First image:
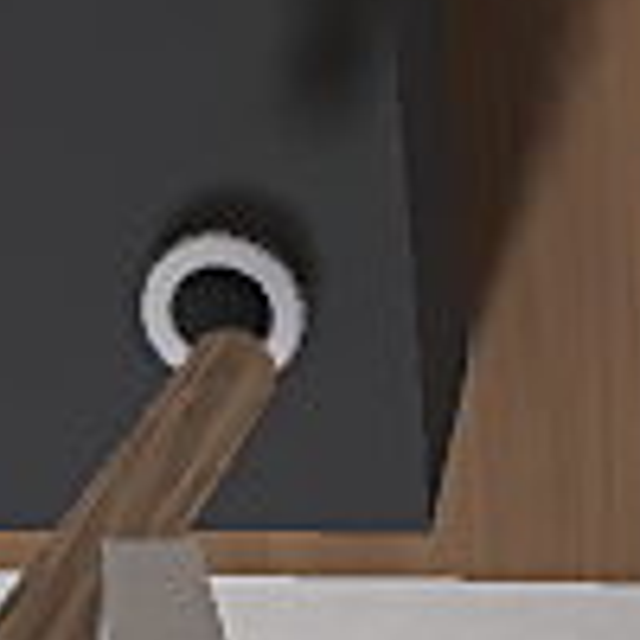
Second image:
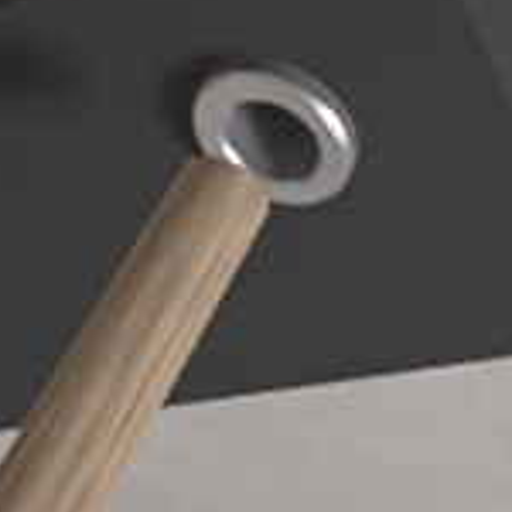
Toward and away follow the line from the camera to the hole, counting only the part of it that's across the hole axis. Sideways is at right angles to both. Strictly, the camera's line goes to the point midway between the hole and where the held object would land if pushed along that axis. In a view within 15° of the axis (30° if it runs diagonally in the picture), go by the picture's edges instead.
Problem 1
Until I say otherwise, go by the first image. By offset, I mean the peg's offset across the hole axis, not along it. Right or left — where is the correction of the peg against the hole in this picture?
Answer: Left
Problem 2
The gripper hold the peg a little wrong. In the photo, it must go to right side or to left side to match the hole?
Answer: Left side
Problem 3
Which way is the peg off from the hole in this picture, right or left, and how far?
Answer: Right, 2.7 mm
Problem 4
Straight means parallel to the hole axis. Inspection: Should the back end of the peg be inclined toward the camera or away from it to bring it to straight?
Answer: The back end should be inclined 5° away from the camera.
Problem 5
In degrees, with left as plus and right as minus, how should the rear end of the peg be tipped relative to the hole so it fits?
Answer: -4°
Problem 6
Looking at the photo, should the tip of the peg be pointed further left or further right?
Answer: It should be pointed further left.
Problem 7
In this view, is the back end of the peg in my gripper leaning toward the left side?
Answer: Yes
